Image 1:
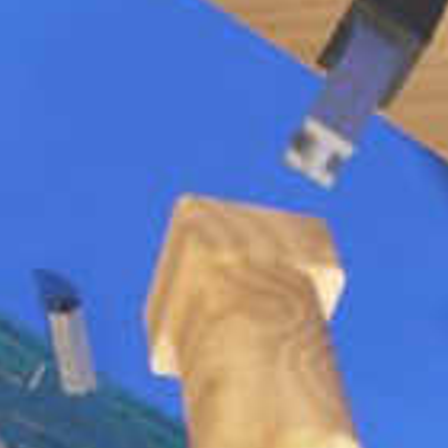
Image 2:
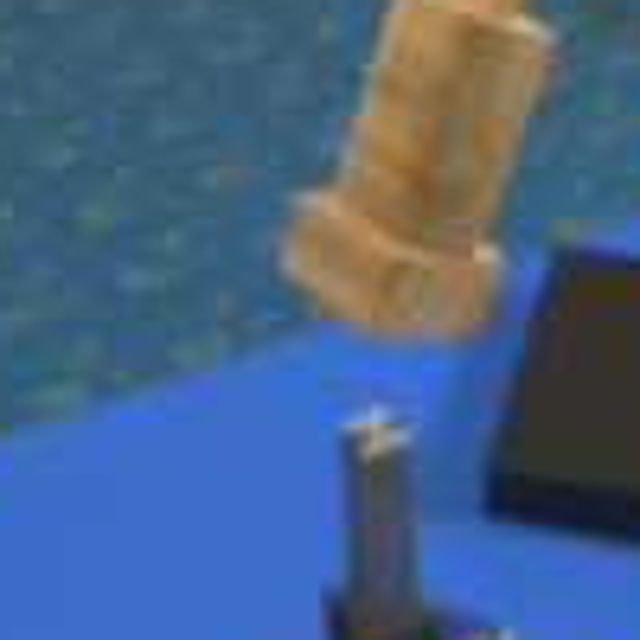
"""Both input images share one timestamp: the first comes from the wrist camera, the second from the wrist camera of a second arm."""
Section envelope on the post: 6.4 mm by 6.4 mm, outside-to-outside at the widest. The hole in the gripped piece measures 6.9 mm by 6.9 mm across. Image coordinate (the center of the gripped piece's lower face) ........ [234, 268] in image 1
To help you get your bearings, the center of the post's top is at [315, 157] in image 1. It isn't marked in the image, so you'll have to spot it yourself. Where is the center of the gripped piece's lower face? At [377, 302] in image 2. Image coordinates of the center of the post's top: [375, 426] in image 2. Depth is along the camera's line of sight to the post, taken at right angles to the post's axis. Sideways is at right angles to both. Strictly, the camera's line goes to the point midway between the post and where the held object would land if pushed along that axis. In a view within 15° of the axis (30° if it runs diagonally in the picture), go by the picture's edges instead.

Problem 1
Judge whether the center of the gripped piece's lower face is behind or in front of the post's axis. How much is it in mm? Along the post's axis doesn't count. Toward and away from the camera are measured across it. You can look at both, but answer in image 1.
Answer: behind, 4.0 mm

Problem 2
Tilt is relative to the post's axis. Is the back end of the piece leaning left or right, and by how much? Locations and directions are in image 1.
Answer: Right, 24.9°

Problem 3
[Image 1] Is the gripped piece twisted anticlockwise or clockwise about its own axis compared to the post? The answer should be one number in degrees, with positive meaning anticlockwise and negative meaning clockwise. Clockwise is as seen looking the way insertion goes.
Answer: 10.3

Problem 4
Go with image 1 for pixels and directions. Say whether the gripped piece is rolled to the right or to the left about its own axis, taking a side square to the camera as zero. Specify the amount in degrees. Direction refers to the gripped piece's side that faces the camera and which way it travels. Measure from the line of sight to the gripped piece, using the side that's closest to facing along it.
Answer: right, 25.8°
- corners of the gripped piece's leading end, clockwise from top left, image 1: [178, 190], [331, 218], [284, 336], [141, 316]
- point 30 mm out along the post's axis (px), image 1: [238, 296]
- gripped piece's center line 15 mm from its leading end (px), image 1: [256, 366]
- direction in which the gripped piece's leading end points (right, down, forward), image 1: [-0.19, -0.74, 0.64]
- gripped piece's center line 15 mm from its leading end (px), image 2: [423, 167]
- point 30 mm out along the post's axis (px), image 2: [369, 203]
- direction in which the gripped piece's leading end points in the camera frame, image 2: [-0.29, 0.89, 0.34]
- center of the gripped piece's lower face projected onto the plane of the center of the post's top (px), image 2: [381, 451]
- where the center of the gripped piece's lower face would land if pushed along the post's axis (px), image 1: [286, 176]

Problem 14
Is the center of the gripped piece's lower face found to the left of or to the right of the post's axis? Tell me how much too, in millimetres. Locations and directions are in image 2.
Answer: right, 0.5 mm
